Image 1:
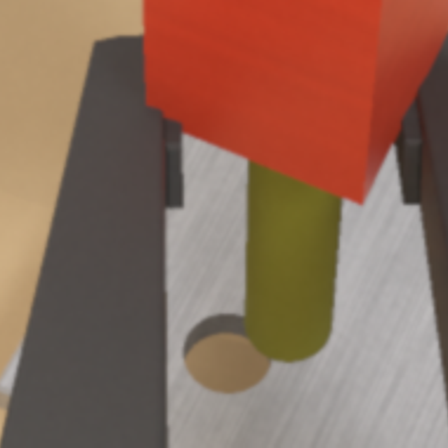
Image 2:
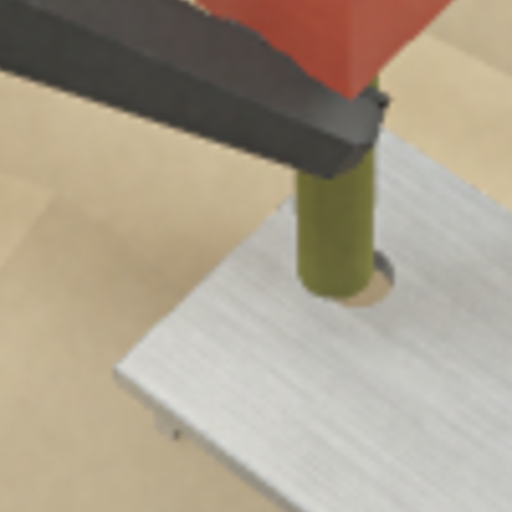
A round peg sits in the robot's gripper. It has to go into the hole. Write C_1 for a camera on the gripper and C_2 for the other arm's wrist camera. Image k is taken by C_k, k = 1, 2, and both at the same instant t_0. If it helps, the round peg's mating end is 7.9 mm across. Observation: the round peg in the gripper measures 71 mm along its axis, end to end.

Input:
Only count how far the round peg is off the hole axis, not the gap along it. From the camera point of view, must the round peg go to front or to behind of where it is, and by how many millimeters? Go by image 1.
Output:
To behind, 1 mm
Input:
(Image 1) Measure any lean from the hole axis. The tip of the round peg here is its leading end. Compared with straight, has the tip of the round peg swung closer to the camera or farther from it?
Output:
farther
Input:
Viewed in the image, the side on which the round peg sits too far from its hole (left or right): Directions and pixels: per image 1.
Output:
Right
